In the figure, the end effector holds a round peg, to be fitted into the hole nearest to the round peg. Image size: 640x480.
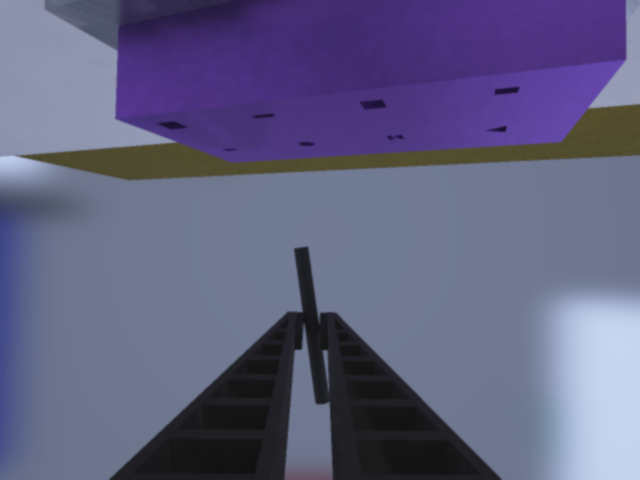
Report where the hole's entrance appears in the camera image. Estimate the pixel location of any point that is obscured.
(306, 144)
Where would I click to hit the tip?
(301, 247)
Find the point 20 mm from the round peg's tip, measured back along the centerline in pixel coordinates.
(309, 309)
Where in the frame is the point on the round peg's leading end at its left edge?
(293, 248)
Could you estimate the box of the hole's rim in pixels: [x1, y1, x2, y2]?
[298, 141, 315, 146]
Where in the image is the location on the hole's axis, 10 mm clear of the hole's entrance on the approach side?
(306, 174)
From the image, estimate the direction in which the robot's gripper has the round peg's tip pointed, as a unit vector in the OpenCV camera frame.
[-0.14, -0.99, 0.03]
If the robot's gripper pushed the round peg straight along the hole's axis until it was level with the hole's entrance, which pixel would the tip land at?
(303, 143)
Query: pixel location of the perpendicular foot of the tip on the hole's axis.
(304, 247)
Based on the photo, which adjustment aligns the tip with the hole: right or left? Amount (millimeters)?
1.2 mm right
